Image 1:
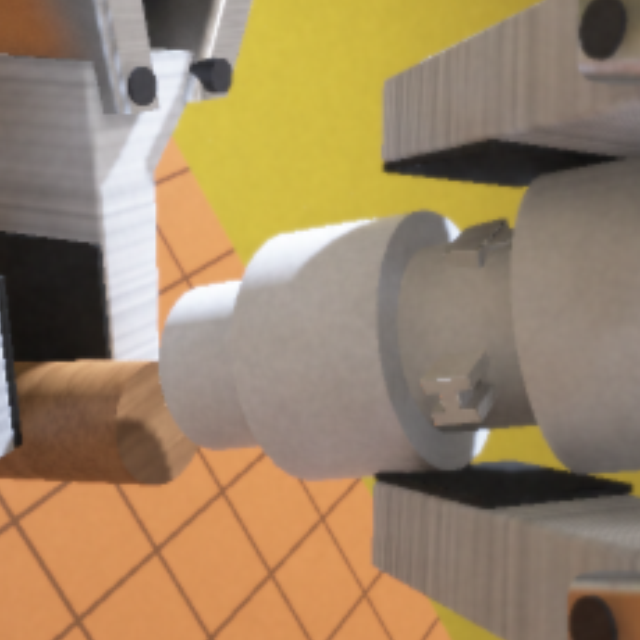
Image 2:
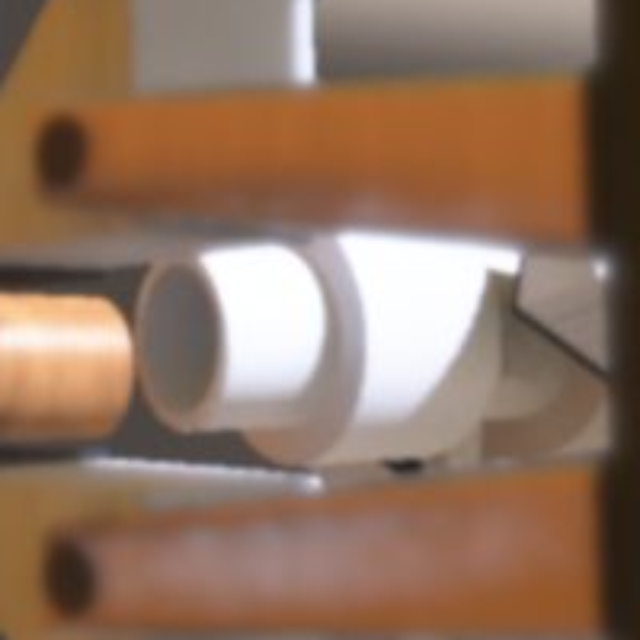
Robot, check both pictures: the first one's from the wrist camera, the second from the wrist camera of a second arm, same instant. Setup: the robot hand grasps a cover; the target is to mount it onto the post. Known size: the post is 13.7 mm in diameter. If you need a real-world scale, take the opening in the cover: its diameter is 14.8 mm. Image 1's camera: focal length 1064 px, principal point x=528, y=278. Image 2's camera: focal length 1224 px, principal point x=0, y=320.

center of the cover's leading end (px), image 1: x=214, y=368
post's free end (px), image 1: x=161, y=422
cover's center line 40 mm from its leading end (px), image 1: x=554, y=324
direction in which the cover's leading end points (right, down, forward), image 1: [-0.92, 0.14, 0.37]
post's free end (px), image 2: x=94, y=368
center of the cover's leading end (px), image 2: x=177, y=339
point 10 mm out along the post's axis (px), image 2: x=177, y=369
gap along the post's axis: 6.2 mm
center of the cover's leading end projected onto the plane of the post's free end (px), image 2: x=123, y=338
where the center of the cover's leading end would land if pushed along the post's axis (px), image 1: x=168, y=368
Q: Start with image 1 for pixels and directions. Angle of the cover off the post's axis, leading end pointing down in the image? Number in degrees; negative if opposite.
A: +6
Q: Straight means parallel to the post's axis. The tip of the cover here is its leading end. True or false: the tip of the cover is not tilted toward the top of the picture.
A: True
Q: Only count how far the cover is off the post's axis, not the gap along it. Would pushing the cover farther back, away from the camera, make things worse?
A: Yes
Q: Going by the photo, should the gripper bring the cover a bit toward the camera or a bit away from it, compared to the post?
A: A bit toward the camera, 0.8 mm.
